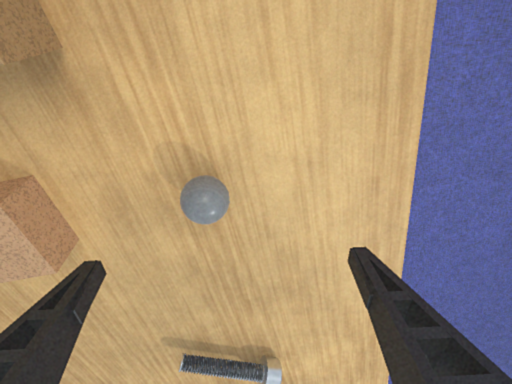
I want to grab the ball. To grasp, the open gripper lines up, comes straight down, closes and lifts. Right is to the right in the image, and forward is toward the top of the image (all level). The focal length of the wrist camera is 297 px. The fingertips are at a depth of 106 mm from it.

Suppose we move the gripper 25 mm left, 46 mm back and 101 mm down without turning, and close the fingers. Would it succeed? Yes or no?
Yes

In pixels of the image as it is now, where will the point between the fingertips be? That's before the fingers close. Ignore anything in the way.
(202, 202)
